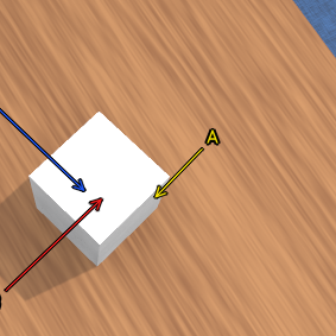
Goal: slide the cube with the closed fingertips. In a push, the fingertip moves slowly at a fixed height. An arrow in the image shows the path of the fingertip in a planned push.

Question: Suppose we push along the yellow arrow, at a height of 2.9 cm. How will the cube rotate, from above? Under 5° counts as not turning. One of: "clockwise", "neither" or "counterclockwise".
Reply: clockwise
